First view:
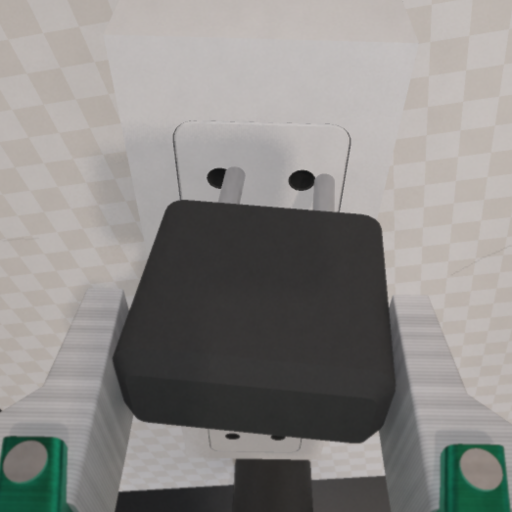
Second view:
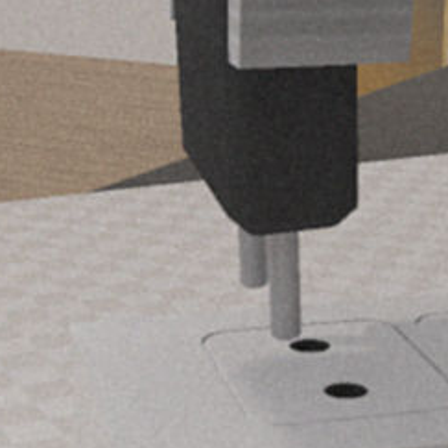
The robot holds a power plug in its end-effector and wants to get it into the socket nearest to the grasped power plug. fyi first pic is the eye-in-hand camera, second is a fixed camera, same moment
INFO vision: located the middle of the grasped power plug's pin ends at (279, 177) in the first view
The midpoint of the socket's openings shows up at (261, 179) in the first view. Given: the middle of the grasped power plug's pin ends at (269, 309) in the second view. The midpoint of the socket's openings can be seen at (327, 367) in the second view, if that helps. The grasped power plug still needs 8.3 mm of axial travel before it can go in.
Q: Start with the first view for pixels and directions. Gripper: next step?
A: Tilt the power plug's back end 5.0 degrees right and 3.3 degrees away from the camera, pivoting on its tip. Move the power plug 4 mm left and 8 mm away from the camera. Then push it straight in.
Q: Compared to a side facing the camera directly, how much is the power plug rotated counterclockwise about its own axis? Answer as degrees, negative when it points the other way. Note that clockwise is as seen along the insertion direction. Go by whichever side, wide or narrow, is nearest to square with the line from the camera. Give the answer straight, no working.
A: +3.4
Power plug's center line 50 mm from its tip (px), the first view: (253, 379)
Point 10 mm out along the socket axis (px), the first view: (260, 208)
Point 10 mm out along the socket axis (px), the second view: (327, 302)
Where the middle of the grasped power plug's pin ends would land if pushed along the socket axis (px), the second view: (269, 362)
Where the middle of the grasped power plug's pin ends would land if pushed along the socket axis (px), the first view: (279, 153)
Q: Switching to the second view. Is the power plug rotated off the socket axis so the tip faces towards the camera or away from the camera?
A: Away
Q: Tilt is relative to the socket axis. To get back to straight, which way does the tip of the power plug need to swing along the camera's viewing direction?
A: Toward the camera
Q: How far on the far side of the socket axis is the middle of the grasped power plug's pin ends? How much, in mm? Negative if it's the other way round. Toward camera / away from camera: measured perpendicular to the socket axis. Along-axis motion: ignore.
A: +2
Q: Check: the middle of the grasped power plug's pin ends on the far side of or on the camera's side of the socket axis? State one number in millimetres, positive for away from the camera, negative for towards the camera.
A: +2
